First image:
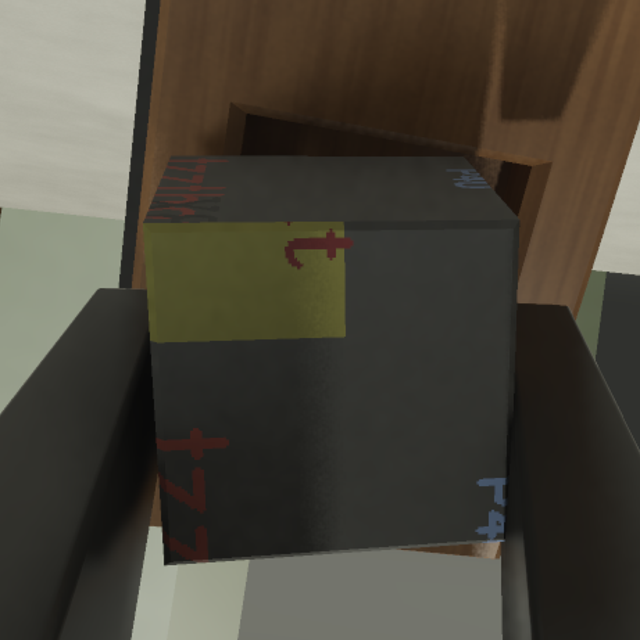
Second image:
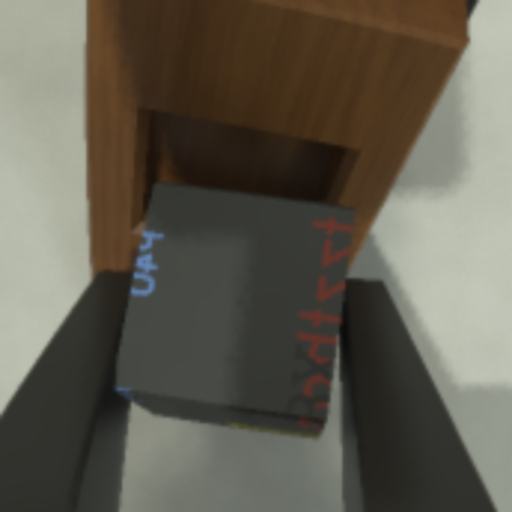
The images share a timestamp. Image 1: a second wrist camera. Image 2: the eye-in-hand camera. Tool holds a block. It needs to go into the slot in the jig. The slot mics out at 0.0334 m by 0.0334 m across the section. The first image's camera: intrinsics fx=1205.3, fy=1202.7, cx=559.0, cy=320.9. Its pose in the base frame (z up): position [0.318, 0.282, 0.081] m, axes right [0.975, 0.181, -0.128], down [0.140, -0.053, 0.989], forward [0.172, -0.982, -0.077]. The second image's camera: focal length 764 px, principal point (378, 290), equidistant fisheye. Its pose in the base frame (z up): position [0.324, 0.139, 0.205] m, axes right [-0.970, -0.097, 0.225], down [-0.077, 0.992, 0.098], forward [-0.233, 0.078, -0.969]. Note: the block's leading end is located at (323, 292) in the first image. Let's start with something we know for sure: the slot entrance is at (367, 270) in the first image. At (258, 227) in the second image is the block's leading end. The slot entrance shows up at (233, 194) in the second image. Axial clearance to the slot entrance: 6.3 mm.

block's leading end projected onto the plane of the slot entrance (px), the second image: (262, 199)
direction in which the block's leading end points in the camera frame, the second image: [0.12, -0.95, 0.28]
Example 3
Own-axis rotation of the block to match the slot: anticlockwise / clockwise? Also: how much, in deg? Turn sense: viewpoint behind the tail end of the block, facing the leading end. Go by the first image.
clockwise, 10°
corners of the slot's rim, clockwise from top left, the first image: (245, 119), (534, 172), (470, 398), (209, 364)
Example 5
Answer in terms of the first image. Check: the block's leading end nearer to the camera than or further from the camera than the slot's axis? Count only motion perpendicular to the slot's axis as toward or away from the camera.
nearer
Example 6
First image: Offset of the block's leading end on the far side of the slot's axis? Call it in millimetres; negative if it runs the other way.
-0.7
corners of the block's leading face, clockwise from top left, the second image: (160, 181), (351, 207), (340, 265), (185, 244)
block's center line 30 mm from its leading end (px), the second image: (230, 395)
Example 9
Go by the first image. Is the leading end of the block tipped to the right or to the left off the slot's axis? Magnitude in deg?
left, 4°
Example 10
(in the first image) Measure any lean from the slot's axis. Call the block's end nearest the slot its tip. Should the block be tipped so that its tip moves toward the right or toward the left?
Its tip should move toward the right.
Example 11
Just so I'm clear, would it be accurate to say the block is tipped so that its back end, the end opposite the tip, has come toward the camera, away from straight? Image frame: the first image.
Yes
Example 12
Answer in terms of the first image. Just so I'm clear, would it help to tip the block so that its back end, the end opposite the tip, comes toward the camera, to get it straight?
No
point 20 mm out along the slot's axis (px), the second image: (219, 289)
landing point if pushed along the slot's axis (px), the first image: (324, 265)
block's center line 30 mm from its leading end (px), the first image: (338, 381)
